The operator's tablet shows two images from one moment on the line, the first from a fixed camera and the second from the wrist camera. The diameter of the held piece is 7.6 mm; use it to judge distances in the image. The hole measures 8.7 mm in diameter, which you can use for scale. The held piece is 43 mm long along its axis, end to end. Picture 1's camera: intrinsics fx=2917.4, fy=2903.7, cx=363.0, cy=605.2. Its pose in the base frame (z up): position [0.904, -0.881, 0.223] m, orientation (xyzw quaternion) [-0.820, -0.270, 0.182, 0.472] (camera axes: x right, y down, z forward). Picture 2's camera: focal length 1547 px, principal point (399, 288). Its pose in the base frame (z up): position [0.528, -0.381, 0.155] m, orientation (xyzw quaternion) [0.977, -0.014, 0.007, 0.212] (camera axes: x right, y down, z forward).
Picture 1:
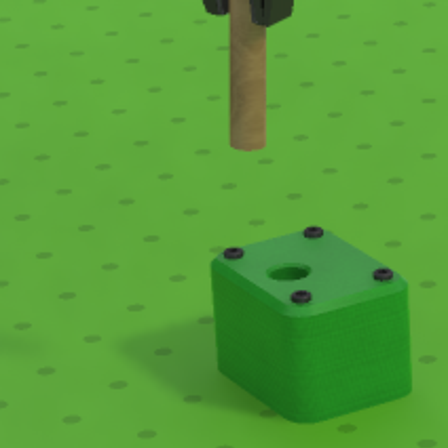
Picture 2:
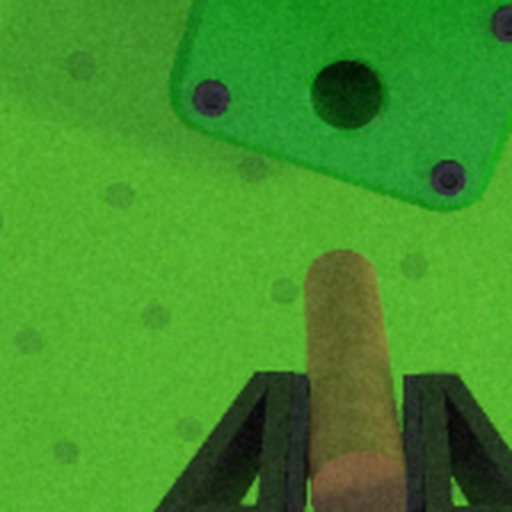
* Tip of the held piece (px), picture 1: (247, 144)
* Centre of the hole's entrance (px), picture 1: (288, 271)
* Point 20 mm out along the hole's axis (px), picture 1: (283, 184)
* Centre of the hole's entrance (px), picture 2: (346, 97)
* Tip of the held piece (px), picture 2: (341, 283)
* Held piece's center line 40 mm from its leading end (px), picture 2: (358, 474)
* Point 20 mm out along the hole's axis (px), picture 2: (344, 154)
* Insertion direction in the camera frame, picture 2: [-0.02, -0.41, 0.91]
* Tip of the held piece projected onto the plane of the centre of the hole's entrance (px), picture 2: (344, 174)
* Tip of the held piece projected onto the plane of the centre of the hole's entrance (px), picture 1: (257, 286)
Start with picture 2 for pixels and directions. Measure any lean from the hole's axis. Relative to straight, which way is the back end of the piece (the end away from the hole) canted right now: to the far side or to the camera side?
Camera side
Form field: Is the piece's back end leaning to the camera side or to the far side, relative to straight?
The back end leans 2° to the camera side.
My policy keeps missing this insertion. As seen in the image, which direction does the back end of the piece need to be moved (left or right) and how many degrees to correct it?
Left, 3 degrees
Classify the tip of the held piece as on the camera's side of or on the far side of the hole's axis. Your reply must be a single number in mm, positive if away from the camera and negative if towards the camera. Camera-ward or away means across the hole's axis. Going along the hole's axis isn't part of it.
10
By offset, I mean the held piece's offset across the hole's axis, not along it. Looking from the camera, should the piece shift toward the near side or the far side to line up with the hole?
Near side
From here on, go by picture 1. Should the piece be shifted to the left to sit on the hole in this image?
No
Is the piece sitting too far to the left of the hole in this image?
Yes
